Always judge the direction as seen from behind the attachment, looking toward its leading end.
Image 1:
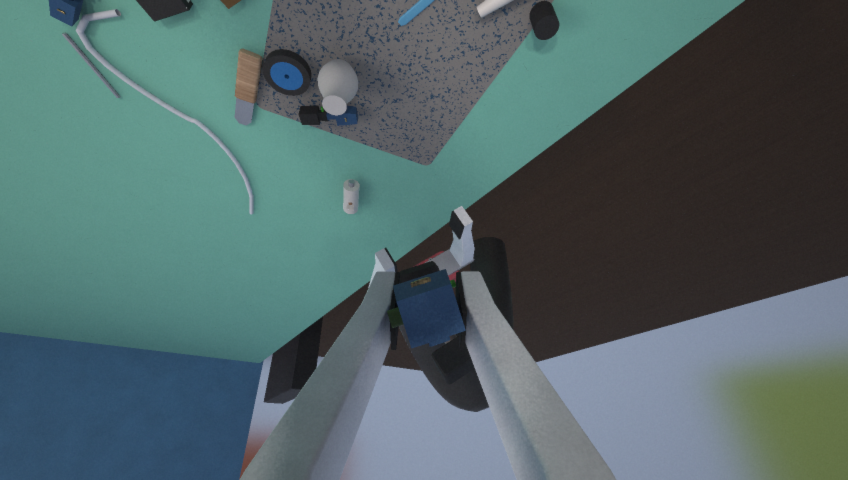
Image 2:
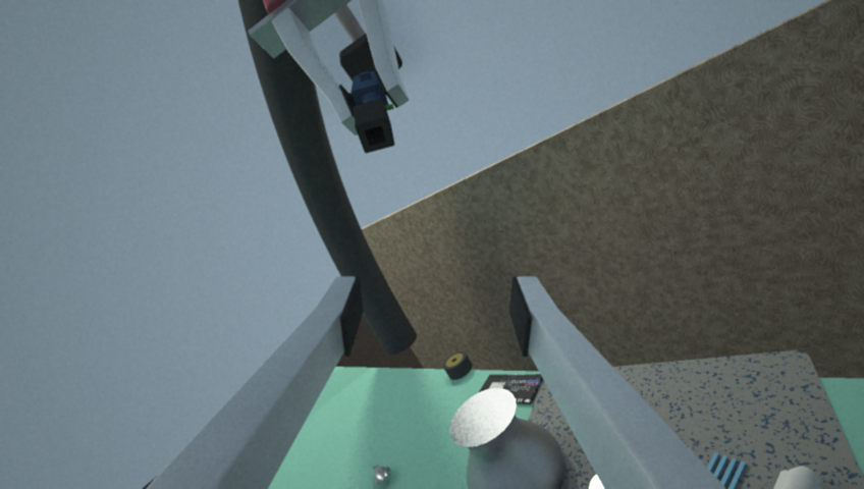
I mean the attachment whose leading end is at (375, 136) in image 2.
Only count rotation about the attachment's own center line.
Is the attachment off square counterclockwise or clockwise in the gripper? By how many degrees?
Counterclockwise, 17.5°

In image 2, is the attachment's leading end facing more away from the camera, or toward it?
Toward
